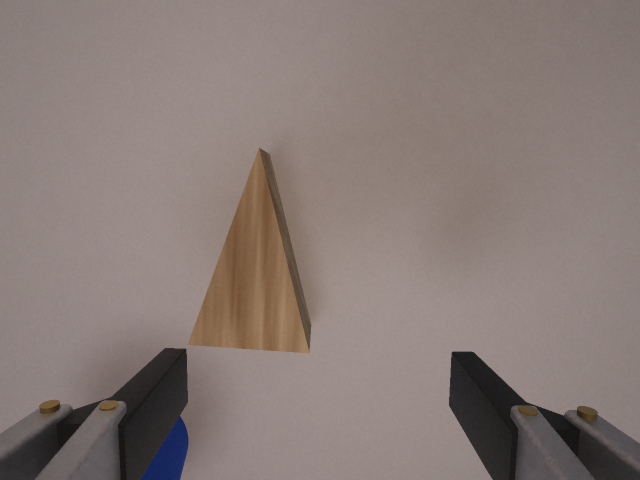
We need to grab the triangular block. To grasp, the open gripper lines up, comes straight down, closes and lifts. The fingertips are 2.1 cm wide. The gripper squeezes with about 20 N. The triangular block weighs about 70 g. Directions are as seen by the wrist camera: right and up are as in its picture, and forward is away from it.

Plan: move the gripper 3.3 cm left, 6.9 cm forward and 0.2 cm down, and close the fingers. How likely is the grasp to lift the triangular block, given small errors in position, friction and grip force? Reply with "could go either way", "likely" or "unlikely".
likely

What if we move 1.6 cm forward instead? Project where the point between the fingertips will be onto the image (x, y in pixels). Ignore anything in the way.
(318, 365)

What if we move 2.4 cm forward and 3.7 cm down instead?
(318, 447)

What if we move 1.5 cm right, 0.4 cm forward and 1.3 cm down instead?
(359, 409)
